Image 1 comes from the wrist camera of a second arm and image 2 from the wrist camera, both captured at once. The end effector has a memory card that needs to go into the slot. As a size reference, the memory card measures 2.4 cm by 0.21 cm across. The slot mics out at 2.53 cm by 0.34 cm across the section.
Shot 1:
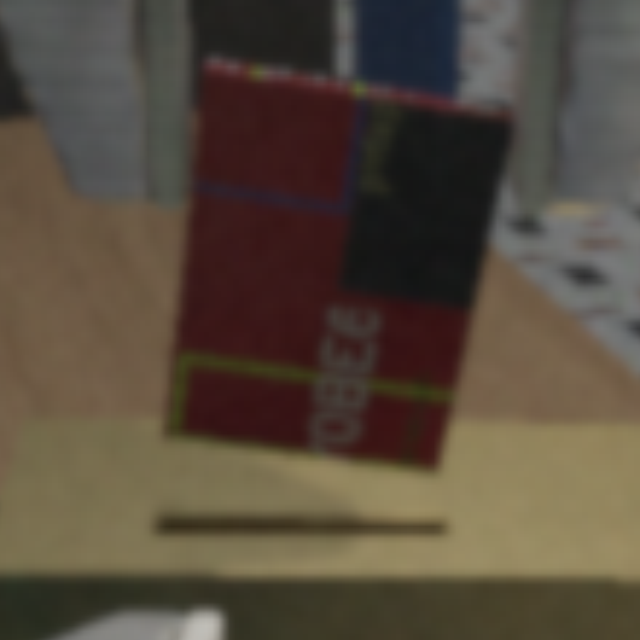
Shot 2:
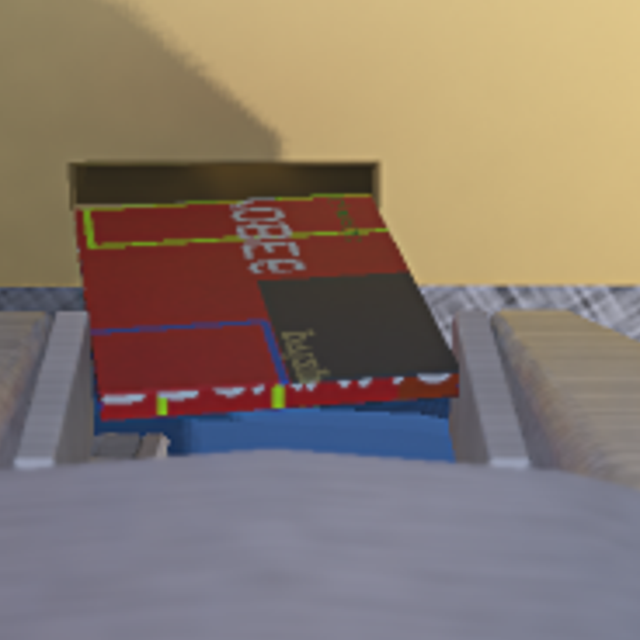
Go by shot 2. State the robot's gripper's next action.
Tilt the memory card's rear end 9 deg left and 3 deg towards the camera, pivoting on its leading end. Then guide it straight in.
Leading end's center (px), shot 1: [302, 452]
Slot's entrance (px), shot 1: [301, 523]
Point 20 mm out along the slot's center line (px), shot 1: [301, 310]
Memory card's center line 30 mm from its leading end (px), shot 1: [357, 115]
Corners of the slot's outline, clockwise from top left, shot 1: [160, 512], [442, 515], [444, 533], [157, 531]
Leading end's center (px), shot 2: [223, 212]
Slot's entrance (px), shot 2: [224, 185]
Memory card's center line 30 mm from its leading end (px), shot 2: [278, 382]
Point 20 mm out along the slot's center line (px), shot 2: [218, 269]
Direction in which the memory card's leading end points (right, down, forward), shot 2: [-0.13, -0.44, 0.89]
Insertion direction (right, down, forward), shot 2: [0.02, -0.39, 0.92]
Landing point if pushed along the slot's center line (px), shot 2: [224, 185]
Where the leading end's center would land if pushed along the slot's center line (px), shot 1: [302, 523]
